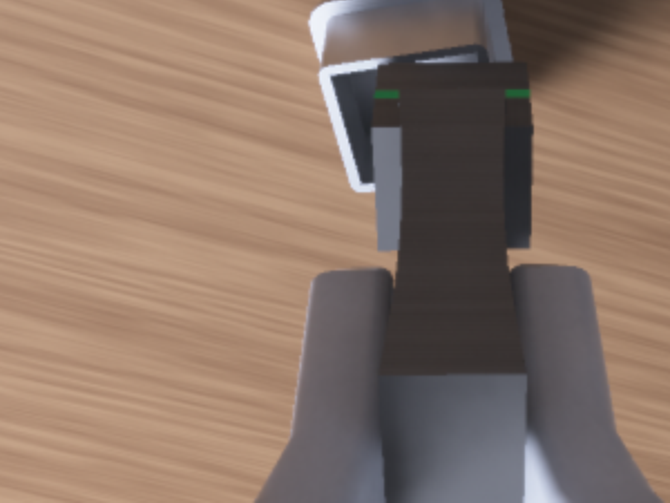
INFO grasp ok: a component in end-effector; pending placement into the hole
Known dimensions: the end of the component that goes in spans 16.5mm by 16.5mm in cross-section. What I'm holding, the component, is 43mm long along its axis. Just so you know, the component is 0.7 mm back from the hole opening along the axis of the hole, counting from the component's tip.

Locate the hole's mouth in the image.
(416, 121)

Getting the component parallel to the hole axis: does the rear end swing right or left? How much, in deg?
1 deg right

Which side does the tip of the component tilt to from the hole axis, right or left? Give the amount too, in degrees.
1 deg right

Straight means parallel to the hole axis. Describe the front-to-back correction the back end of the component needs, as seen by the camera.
Leaning away from the camera

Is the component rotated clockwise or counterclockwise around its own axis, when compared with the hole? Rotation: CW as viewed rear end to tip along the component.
clockwise

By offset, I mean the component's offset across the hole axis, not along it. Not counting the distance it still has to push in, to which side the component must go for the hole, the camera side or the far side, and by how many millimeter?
To the far side, 1 mm.

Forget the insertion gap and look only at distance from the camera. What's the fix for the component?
Move it away from the camera.

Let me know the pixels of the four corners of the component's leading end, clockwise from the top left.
(382, 63), (522, 61), (520, 172), (387, 174)

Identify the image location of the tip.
(453, 119)

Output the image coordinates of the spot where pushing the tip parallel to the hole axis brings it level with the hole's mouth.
(453, 115)
